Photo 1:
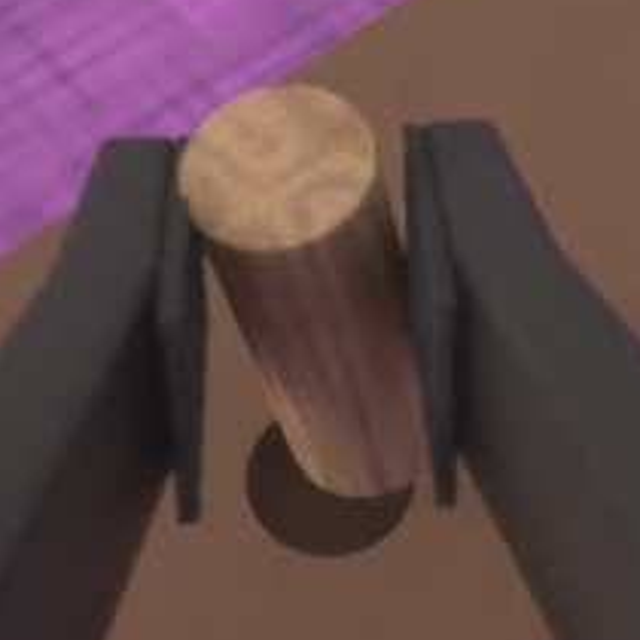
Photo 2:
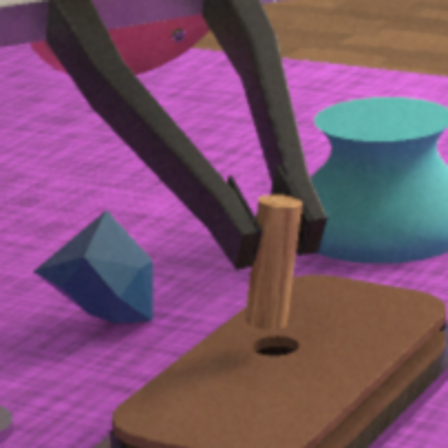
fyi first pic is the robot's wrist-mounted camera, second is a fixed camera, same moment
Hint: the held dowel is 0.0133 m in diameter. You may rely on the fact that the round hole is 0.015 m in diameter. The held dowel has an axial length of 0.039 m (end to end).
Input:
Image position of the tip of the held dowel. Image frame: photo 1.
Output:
[368, 423]
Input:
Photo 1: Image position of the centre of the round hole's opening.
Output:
[330, 476]
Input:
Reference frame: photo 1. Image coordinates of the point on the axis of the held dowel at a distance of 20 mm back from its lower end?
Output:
[326, 304]
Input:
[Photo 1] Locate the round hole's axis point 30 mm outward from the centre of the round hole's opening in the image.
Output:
[324, 295]
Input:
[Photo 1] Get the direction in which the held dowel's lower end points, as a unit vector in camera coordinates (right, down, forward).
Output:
[0.13, 0.59, 0.80]
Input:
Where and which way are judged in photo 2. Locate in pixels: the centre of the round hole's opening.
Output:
[275, 345]
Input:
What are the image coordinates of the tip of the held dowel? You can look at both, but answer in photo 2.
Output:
[265, 322]
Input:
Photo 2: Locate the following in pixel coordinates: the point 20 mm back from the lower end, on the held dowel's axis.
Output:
[272, 260]
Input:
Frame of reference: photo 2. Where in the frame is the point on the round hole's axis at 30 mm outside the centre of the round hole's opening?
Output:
[273, 256]
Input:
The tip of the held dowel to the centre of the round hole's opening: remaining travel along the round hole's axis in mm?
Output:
9.0 mm
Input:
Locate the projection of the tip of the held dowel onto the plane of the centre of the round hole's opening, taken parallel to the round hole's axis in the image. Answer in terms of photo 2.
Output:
[266, 348]
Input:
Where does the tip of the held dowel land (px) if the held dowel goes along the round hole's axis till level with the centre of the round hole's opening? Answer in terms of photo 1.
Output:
[368, 471]
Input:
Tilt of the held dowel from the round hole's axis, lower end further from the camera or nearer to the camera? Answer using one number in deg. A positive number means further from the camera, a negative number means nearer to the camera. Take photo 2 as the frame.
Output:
-4.5
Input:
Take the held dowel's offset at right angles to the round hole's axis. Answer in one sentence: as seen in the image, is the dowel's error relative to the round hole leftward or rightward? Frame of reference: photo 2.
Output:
Its error is leftward.
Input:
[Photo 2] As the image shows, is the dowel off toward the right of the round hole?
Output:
No
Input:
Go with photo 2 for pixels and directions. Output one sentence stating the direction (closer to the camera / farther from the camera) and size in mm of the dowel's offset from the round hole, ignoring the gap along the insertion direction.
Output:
The dowel is 1.6 mm closer to the camera.
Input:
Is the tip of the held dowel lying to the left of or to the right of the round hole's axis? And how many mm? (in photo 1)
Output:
3.3 mm right
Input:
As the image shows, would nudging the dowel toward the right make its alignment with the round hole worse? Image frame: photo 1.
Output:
Yes
